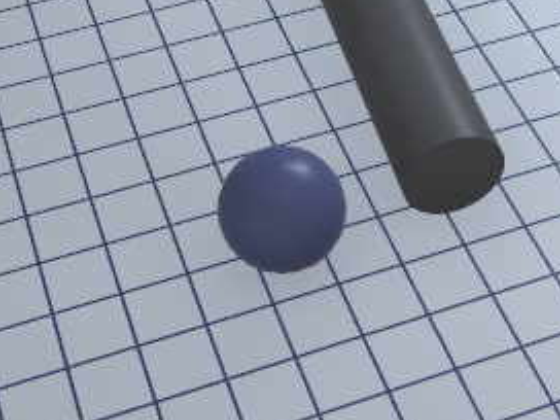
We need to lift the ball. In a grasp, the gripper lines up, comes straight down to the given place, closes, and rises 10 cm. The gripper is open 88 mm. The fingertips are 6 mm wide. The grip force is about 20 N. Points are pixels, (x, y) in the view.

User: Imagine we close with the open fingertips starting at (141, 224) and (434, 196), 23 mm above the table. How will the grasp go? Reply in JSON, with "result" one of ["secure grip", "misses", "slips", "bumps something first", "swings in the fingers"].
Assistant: {"result": "secure grip"}
